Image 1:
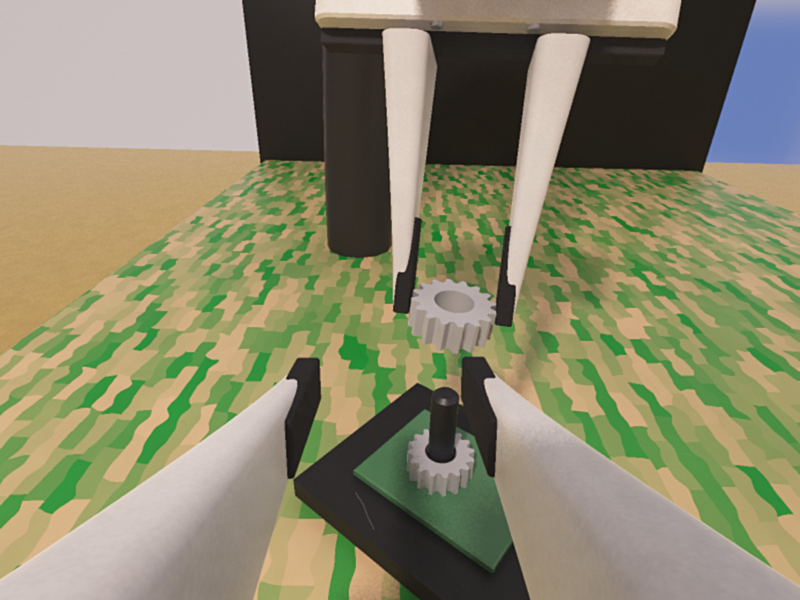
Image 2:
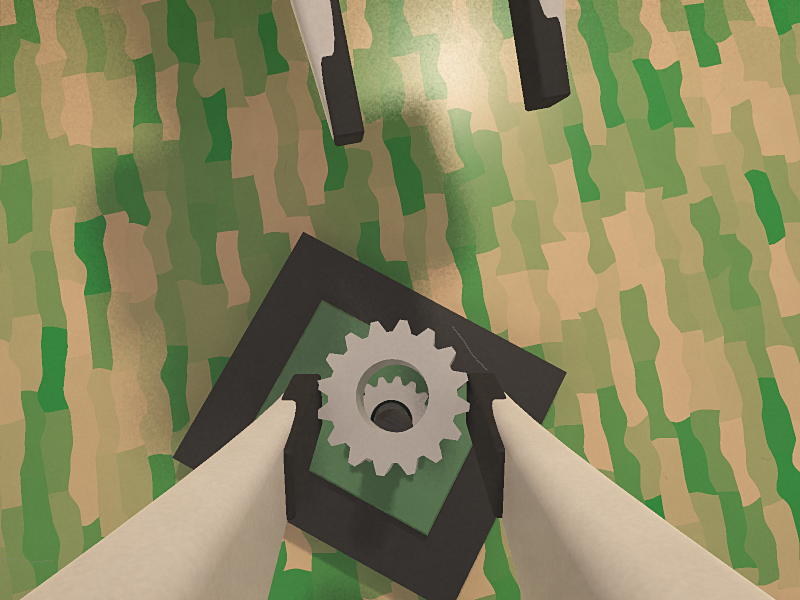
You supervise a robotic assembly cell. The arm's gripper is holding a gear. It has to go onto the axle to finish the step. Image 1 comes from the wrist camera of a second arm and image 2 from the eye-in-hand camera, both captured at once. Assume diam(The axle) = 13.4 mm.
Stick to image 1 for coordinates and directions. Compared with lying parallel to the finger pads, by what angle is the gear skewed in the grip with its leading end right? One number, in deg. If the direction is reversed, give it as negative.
-5

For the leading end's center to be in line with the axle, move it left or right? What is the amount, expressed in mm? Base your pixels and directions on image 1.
0.8 mm right

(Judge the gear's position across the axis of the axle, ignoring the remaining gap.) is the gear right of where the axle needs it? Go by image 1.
no

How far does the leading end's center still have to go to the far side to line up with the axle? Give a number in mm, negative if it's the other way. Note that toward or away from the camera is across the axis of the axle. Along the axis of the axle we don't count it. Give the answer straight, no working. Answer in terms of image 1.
11.6

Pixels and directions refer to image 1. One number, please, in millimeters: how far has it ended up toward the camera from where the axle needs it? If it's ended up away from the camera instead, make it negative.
+11.6 mm

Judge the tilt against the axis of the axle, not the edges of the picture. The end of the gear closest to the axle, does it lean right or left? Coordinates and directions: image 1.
It leans left.

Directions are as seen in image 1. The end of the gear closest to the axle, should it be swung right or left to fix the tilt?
It should be swung right.

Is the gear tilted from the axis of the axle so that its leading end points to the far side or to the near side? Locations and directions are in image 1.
far side

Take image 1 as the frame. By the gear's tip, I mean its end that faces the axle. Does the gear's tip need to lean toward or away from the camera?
It needs to lean toward the camera.

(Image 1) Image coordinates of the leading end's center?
(449, 326)

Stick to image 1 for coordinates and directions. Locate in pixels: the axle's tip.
(445, 392)

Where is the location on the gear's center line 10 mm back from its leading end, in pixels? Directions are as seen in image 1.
(453, 306)

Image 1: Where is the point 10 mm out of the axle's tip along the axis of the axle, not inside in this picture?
(447, 375)

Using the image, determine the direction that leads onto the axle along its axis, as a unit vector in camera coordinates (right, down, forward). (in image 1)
[-0.02, 0.89, 0.46]

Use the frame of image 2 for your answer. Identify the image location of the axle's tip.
(393, 430)

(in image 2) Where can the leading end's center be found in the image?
(396, 398)

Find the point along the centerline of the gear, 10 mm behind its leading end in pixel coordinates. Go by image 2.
(393, 396)

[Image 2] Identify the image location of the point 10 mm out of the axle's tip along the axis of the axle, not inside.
(393, 433)

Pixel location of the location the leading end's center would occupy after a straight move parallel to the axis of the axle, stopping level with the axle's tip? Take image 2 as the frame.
(393, 393)

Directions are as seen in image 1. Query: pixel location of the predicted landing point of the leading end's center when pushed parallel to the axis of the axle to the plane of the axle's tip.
(442, 408)
